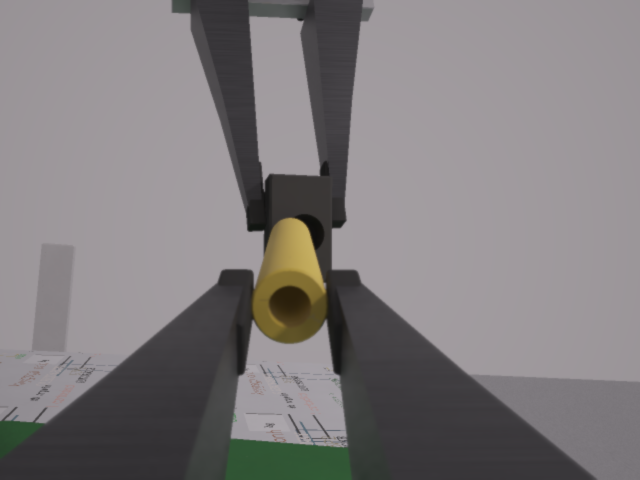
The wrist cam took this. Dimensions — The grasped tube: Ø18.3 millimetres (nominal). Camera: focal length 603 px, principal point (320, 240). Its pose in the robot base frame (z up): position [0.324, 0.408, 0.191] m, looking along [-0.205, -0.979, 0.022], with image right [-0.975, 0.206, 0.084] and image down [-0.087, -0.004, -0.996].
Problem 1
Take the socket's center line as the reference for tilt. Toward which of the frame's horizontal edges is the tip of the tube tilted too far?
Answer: Toward the top edge
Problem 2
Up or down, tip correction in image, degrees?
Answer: Down 12°
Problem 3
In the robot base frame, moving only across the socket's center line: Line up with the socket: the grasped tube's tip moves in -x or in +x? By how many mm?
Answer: -x, 7 mm
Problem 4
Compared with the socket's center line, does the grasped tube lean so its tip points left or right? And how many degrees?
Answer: Right, 9°
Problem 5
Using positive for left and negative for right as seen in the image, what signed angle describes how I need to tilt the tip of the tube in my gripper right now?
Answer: 9°
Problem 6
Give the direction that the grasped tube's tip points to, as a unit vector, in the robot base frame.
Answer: [-0.15, -0.98, 0.14]
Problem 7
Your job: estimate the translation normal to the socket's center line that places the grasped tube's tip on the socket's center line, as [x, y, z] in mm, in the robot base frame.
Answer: [-7.2, -0.2, 2.8]
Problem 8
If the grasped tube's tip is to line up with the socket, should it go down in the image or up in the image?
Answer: Up
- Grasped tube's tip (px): (290, 237)
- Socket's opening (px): (305, 233)
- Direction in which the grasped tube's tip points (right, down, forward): [-0.05, -0.12, 0.99]
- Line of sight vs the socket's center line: 12°
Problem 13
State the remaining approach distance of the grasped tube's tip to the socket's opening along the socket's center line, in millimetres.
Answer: Unclear from nearly end-on: probably 0 to 16 mm. A side view would settle it.
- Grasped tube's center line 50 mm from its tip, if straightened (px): (311, 226)
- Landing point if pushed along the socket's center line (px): (289, 238)
